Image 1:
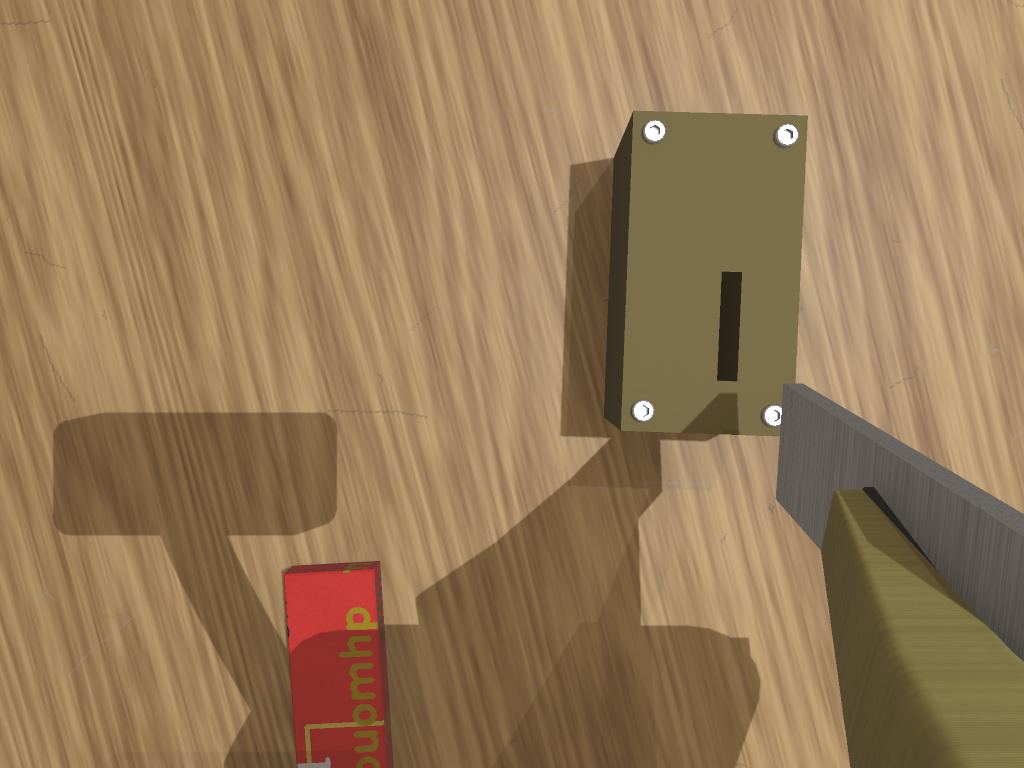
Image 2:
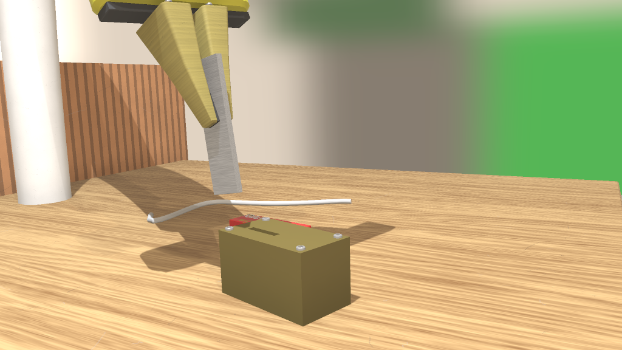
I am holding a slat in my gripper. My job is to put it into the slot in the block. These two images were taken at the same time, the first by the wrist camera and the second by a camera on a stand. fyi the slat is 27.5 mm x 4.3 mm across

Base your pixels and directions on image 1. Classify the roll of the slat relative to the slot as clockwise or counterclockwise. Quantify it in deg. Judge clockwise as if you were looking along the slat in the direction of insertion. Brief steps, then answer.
Across its tip, its midline runs from (784, 498) to (792, 383)
Matched to the slot, that would run from (782, 498) to (794, 383)
So it's rolled about 2° counterclockwise
Final answer: counterclockwise, 2 deg
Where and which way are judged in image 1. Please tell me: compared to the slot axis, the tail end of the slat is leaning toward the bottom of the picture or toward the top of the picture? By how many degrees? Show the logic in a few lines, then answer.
Tip at (788, 441)
50 mm back along its center line: (884, 523)
If it were straight, that would be at (889, 473)
The difference has a component of 51.0 px toward the bottom of the picture
At about 6.0 px/mm, that's 51.0 / 6.0 = 8.5 mm
Its tail end leans asin(8.5 / 50) = 10° that way, so its tip points toward the top of the picture
Final answer: down, 10 deg
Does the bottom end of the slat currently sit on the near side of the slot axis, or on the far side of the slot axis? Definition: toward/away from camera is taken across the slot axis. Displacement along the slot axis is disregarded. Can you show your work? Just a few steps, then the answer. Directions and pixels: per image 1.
Image 1: tip at (788, 441), slot at (729, 326)
Image 2: tip at (228, 193), slot at (263, 231)
Let g be the gap along the axis, d the offset away from image 1's camera, and s the offset downward in image 1
s ≈ 26.7 mm
In image 1 it looks 8.9 mm out along the axis: 0.25 g + 0.94 d - 0.24 s = 8.9
In image 2 it looks 28.0 mm out along the axis: 0.96 g - 0.16 d + 0.21 s = 28.0
Solving: g = 24.9 mm, d = 9.7 mm
Final answer: far side
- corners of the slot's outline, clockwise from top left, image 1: (721, 271), (742, 272), (737, 381), (716, 380)
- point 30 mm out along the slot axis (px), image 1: (764, 320)
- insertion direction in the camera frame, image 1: [0.02, -0.03, 1.00]
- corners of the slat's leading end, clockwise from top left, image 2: (214, 195), (218, 194), (242, 192), (237, 192)
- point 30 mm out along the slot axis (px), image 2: (261, 188)
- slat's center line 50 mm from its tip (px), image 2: (217, 123)
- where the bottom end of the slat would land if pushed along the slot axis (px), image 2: (229, 227)
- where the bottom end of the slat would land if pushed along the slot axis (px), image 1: (757, 431)
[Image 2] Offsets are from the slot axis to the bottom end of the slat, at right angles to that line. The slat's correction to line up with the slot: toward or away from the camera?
Toward
